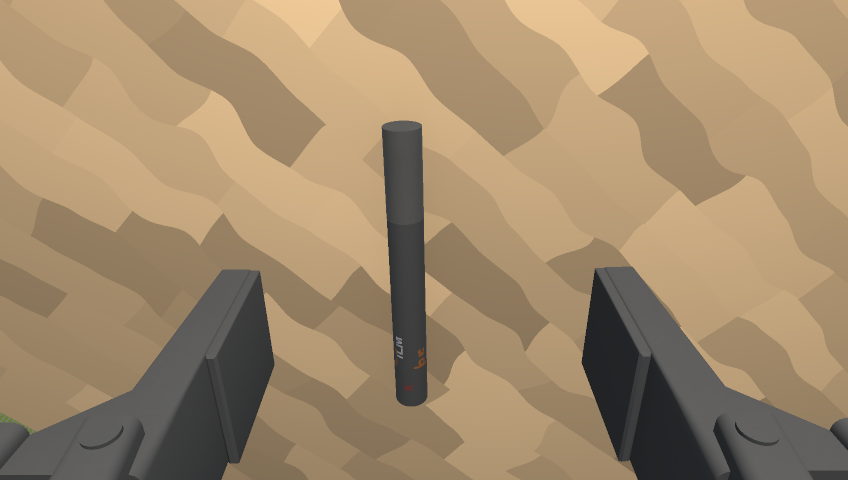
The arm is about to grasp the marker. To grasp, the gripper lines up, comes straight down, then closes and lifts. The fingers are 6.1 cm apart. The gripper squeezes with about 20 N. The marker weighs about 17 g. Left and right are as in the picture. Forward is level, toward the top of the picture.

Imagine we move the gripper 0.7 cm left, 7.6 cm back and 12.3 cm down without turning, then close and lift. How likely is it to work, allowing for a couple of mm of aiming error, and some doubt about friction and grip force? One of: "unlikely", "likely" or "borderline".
unlikely

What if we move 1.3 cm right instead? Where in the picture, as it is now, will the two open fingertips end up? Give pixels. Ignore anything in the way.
[334, 318] and [653, 316]

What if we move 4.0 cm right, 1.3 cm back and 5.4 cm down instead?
[460, 248] and [675, 247]

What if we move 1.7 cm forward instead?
[256, 241] and [599, 238]
